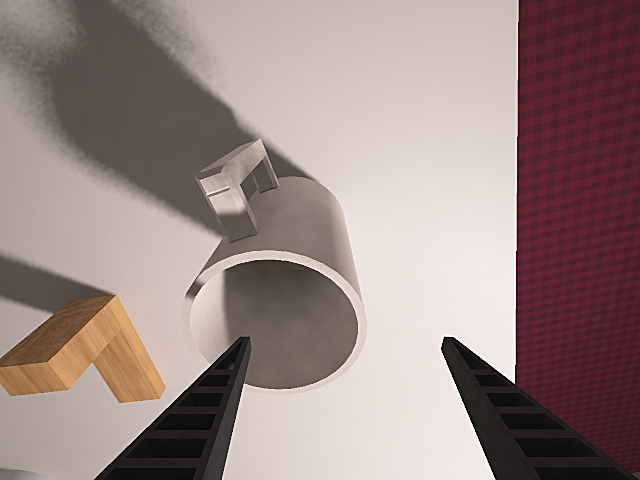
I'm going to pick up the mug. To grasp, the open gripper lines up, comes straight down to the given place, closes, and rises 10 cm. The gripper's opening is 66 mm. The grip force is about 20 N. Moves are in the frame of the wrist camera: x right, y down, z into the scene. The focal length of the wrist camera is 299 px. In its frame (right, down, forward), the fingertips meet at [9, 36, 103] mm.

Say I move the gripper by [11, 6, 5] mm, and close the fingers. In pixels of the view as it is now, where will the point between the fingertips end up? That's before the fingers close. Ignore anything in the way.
[375, 355]

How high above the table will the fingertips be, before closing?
115 mm

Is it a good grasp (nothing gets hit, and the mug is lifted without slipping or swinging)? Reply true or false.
false
